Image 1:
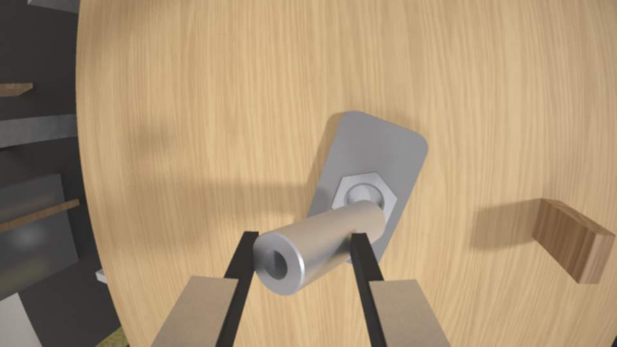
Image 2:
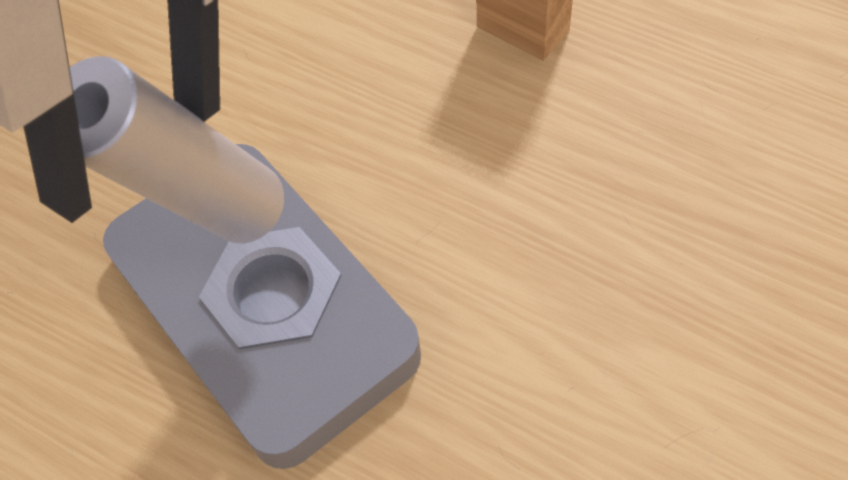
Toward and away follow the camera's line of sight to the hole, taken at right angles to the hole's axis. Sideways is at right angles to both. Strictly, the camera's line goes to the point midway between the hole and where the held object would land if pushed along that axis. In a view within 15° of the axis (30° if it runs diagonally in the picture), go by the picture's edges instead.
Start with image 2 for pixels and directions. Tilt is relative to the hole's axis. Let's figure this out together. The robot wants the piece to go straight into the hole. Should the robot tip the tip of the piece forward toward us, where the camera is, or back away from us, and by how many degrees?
Forward toward us, 7 degrees.
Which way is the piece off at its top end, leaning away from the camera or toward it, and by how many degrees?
Toward the camera, 7°
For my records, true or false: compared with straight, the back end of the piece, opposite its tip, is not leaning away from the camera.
True
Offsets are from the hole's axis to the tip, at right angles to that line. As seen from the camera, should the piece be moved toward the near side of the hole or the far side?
near
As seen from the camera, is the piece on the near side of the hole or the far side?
far
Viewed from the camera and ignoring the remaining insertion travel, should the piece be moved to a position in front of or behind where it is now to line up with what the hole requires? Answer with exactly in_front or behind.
in_front
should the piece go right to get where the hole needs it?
no
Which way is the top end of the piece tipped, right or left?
It's tipped left.
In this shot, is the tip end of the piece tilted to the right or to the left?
It's tilted to the right.
